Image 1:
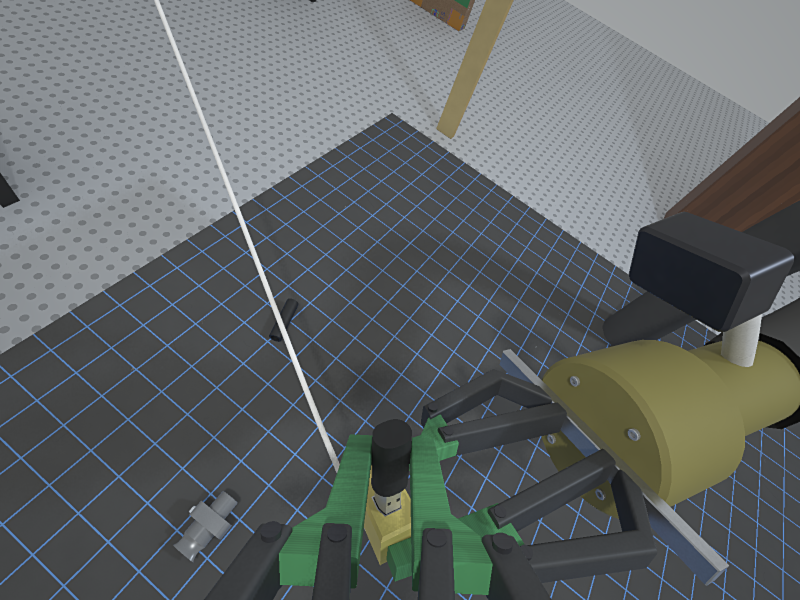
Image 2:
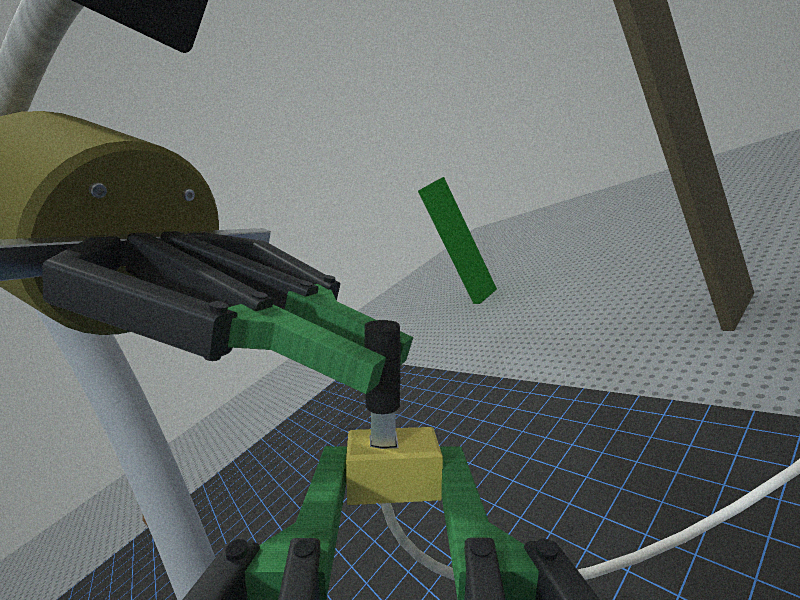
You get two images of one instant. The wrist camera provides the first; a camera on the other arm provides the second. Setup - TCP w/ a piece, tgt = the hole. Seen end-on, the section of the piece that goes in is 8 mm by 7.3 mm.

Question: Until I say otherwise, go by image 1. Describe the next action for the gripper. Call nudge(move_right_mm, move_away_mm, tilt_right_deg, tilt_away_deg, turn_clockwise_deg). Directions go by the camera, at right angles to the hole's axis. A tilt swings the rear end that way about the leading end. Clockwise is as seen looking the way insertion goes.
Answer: nudge(-0.2, 0.2, 0, 0, 0)
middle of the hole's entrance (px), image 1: [388, 502]
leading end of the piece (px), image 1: [388, 502]
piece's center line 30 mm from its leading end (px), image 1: [391, 448]
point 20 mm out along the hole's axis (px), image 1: [389, 467]
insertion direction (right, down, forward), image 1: [-0.05, 0.85, 0.53]
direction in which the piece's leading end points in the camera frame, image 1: [-0.05, 0.85, 0.53]
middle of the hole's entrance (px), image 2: [383, 440]
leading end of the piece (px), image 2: [382, 439]
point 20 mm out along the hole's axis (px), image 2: [383, 380]
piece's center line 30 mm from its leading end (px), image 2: [382, 349]
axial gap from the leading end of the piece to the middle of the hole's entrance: 0.2 mm
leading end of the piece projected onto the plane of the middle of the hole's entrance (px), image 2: [382, 440]
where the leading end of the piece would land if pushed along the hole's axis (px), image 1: [388, 502]
